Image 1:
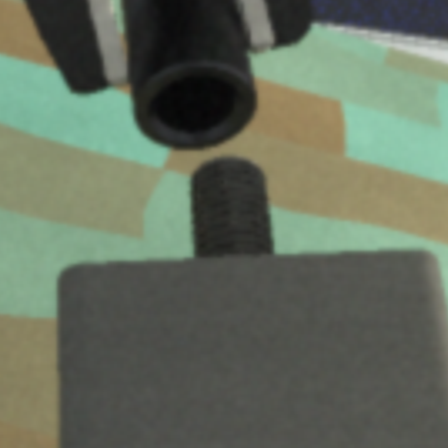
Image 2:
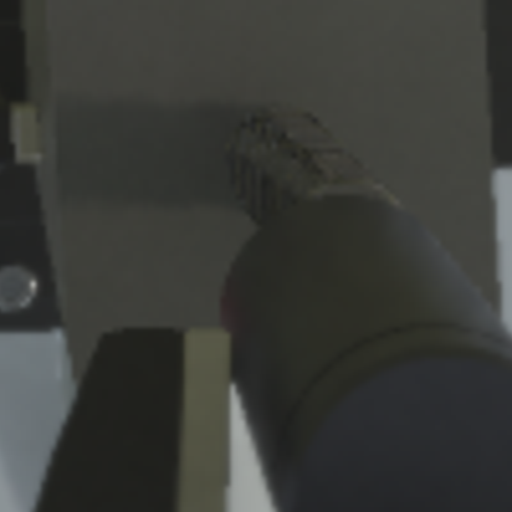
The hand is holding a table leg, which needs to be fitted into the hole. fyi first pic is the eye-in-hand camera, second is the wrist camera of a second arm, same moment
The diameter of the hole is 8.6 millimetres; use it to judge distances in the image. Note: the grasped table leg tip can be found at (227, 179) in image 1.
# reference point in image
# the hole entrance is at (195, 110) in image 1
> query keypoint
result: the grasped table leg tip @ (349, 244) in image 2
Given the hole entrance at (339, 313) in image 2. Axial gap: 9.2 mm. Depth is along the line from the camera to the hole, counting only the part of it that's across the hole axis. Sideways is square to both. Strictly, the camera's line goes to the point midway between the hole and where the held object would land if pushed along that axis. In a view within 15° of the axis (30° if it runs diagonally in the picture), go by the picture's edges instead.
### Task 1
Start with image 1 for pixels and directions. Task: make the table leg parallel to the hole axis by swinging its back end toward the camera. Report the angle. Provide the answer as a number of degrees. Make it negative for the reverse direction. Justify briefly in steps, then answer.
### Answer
If it were straight, the table leg would be seen about 49° from end-on
It's seen about 49° from end-on
Its back end leans 49 - 49 = 0°
Answer: 0
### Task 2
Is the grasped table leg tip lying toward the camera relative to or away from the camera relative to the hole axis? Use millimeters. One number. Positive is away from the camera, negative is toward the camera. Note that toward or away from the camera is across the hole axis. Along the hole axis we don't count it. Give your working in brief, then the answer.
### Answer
Image 1: leading end at (227, 179), hole at (195, 110)
Image 2: leading end at (349, 244), hole at (339, 313)
Let g be the gap along the axis, d the offset away from image 1's camera, and s the offset to the right in image 1
s ≈ 2.1 mm
In image 1 it looks 7.5 mm out along the axis: 0.71 g + 0.7 d - 0.01 s = 7.5
In image 2 it looks 2.4 mm across the axis (right is positive): 0.5 d + 0.86 s = 2.4
Solving: g = 9.4 mm, d = 1.2 mm
Answer: +1.2
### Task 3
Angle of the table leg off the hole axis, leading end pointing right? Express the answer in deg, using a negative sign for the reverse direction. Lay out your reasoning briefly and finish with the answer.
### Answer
Leading end at (227, 179)
20 mm back along its center line: (242, 344)
If it were straight, that would be at (254, 342)
The difference has a component of 12.9 px left
At about 11.01 px/mm, that's 12.9 / 11.01 = 1.2 mm
Its back end leans asin(1.2 / 20) = 3° that way, so its leading end points right
Answer: +3
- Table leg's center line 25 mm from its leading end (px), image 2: (270, 148)
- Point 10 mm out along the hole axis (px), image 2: (312, 261)
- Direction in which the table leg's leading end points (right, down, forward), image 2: [0.17, 0.03, -0.99]
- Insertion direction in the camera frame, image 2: [0.11, 0.02, -0.99]
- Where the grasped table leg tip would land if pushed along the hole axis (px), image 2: (377, 290)
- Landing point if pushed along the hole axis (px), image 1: (216, 115)
